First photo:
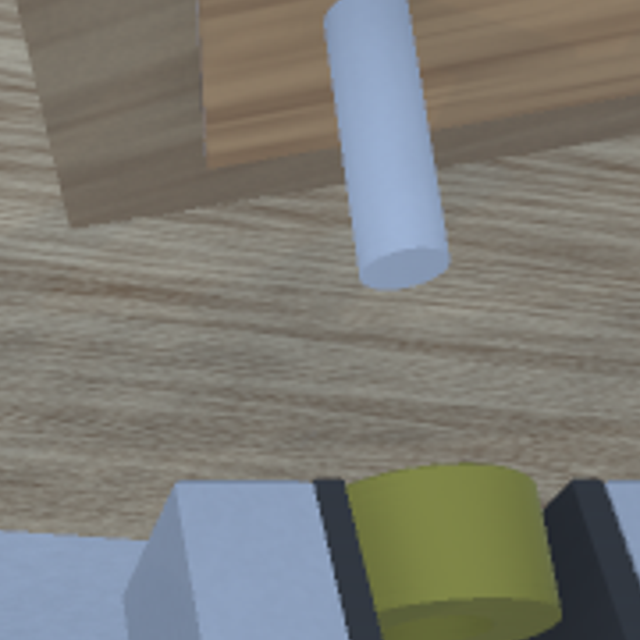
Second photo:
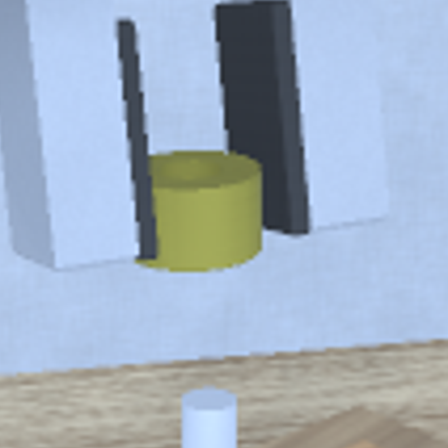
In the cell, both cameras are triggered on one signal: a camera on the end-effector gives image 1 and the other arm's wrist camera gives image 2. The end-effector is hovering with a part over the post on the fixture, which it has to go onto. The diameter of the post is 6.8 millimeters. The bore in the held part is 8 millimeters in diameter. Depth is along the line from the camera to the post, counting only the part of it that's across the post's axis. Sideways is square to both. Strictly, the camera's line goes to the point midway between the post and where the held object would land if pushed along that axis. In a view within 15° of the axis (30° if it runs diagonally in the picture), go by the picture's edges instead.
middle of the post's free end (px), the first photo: (404, 269)
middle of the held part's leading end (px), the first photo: (416, 503)
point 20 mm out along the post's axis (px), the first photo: (439, 497)
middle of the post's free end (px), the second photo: (209, 399)
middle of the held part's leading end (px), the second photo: (192, 250)
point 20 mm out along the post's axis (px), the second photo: (207, 251)
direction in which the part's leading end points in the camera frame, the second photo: [0.07, 0.95, 0.32]
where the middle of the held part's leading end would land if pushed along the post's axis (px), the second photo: (195, 401)
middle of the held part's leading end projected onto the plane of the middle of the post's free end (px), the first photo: (381, 269)
